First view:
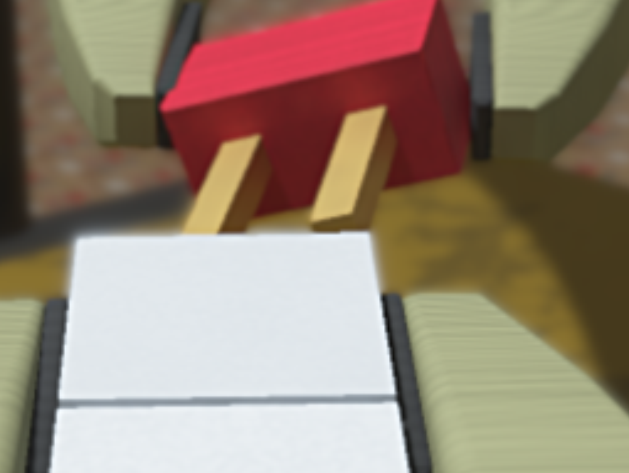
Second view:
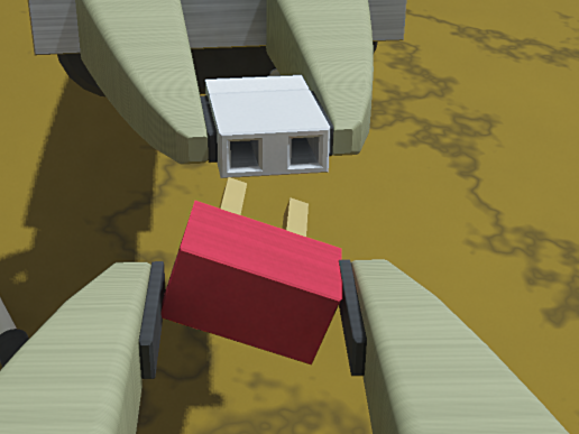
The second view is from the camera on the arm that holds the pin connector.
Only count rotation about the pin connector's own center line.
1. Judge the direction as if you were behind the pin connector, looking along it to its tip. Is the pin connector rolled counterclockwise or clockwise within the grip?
clockwise

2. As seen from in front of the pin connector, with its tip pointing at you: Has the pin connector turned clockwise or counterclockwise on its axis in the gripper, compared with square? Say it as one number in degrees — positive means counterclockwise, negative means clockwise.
18

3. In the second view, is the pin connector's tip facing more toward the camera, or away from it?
away

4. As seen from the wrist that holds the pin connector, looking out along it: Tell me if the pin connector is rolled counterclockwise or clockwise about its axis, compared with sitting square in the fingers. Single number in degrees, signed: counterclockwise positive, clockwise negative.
-18
